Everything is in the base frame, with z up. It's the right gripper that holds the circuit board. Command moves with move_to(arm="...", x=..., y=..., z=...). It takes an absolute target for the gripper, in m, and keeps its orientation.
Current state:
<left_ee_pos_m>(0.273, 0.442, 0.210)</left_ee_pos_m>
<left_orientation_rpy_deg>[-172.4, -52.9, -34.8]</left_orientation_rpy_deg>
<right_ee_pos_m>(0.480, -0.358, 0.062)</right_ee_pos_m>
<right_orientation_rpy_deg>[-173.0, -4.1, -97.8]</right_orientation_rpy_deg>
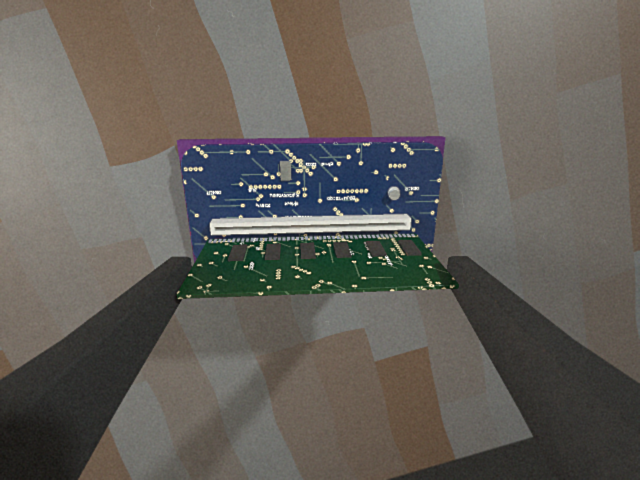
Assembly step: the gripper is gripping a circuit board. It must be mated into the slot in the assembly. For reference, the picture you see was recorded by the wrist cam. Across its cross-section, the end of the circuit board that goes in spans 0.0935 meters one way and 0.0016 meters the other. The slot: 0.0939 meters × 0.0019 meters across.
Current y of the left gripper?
0.442
